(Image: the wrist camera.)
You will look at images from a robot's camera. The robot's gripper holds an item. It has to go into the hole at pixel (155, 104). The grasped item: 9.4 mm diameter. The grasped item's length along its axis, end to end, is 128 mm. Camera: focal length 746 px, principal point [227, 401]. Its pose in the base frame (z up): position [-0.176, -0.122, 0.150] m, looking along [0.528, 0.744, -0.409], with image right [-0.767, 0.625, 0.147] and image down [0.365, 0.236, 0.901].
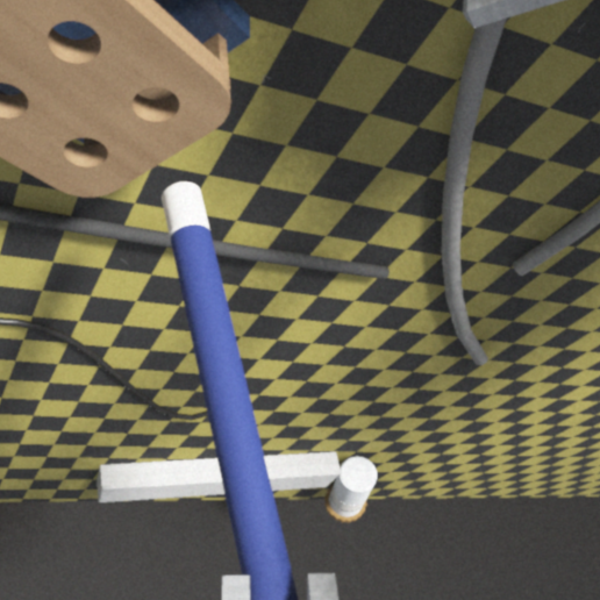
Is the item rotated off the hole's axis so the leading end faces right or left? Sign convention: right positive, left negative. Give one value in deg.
-8

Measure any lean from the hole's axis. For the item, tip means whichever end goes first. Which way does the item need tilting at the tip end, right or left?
Right

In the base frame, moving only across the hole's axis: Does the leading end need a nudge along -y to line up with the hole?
Yes

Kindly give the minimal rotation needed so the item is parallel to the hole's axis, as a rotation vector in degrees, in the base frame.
[3, 8, 0]

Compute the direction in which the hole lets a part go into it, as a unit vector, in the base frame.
[-0.11, 0.00, -0.99]

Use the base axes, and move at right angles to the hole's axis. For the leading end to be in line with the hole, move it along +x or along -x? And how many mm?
7.4 mm -x

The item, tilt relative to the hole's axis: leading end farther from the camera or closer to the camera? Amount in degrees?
3 deg farther

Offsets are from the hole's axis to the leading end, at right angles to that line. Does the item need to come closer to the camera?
Yes.

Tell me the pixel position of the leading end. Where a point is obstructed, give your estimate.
[180, 192]

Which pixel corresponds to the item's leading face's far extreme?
[180, 202]

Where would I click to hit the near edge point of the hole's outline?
[154, 87]

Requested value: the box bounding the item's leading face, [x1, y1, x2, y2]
[165, 181, 195, 202]

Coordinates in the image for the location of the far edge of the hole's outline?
[157, 121]

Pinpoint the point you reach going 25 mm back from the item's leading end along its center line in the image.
[200, 281]

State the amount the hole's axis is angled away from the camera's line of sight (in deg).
48

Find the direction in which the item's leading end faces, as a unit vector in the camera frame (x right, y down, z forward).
[-0.20, -0.90, 0.38]

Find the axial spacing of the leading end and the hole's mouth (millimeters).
11.0

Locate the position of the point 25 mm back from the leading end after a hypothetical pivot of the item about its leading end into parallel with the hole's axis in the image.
[185, 285]

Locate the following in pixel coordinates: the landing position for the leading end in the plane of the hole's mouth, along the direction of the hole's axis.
[178, 154]

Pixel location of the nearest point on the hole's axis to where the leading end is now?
[157, 145]

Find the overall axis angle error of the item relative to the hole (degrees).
8
